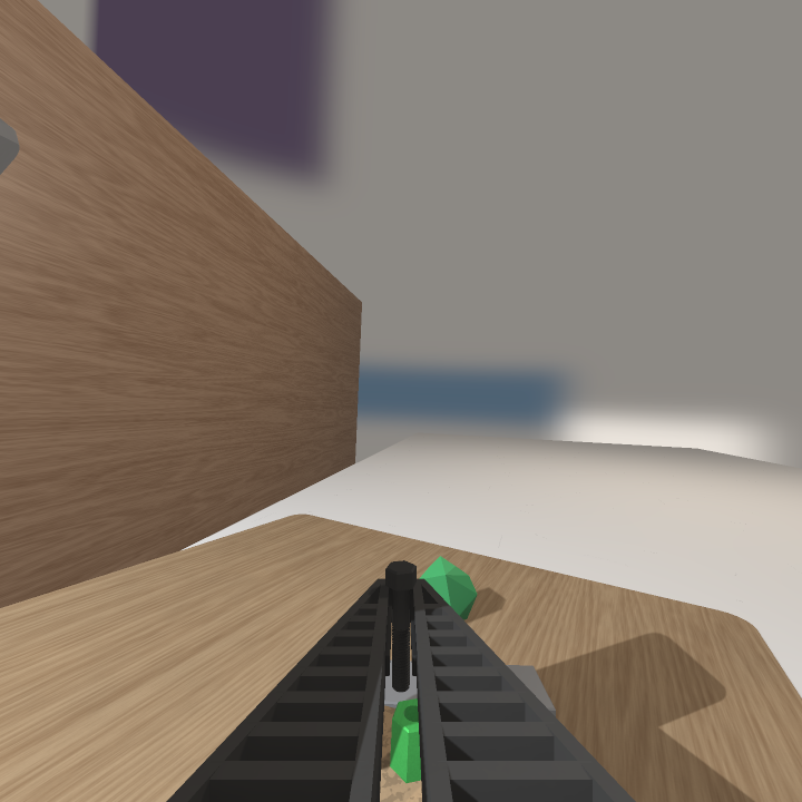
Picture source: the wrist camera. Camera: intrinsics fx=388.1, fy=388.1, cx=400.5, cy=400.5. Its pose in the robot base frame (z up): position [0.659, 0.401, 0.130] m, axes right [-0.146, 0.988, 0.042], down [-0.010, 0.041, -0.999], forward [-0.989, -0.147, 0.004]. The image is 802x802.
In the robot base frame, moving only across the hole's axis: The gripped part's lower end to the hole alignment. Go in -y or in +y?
+y
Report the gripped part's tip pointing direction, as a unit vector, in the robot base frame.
[-0.01, 0.04, -1.00]
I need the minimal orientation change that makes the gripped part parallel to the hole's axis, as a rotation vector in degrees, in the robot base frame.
[-2, -1, 0]
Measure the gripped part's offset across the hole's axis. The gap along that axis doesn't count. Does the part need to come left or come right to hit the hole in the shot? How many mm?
Right, 3.9 mm
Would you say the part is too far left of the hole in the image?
Yes
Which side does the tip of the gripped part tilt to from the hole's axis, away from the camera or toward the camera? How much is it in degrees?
Away, 0.3°
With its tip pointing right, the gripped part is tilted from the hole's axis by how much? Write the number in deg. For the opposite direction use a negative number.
2.4
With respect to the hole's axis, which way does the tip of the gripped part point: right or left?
Right
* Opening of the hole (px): (414, 713)
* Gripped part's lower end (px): (401, 686)
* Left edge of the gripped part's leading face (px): (392, 685)
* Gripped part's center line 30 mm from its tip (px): (401, 578)
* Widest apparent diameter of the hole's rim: 21 px
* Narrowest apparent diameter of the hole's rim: 16 px
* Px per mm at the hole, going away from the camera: 2.9
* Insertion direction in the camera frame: [-0.04, 1.00, 0.00]
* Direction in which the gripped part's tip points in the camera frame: [0.00, 1.00, 0.00]
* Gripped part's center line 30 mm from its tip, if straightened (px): (405, 578)
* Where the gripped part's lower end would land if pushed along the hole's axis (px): (399, 712)
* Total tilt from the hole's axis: 2.4°
